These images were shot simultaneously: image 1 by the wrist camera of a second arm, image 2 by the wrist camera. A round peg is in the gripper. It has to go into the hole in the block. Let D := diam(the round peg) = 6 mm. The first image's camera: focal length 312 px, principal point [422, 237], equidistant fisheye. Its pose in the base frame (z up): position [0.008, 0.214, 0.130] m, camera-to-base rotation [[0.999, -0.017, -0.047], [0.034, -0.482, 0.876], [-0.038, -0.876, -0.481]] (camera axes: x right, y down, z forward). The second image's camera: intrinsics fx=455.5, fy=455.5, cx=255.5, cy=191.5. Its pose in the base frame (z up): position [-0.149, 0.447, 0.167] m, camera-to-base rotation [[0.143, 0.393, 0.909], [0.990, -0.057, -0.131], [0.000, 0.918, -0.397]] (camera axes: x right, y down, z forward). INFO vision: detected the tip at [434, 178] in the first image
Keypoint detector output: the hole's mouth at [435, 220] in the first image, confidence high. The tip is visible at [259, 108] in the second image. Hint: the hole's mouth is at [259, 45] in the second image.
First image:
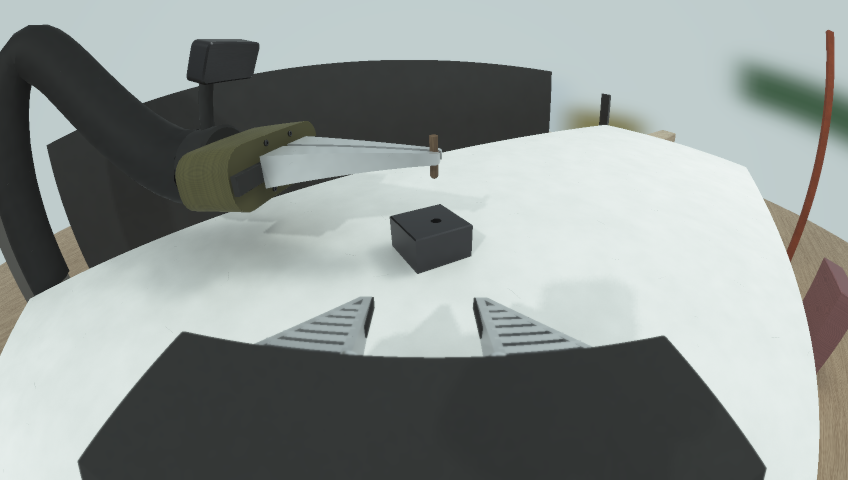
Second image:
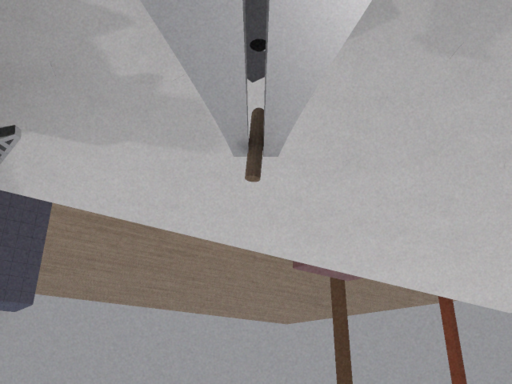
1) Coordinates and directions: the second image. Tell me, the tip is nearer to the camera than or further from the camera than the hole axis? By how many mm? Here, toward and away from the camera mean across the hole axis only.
0.5 mm nearer
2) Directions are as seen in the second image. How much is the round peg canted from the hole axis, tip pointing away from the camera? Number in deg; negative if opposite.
-1
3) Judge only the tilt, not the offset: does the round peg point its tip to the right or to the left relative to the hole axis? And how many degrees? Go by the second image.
5° right
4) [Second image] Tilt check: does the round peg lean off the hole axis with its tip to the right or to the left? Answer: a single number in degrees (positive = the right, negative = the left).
+5
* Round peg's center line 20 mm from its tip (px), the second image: [255, 152]
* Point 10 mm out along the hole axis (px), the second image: [259, 63]
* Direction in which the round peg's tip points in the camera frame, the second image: [0.09, -0.92, 0.38]
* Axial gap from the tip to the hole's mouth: 33.4 mm
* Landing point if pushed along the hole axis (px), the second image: [259, 44]
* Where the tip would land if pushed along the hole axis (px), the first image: [435, 220]
